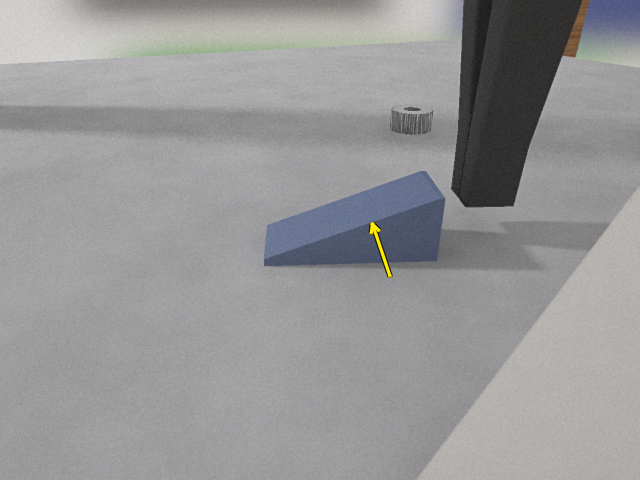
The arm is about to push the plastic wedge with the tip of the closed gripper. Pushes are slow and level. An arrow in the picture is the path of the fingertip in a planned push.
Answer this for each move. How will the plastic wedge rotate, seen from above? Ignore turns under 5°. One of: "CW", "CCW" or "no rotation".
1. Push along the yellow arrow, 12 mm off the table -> no rotation
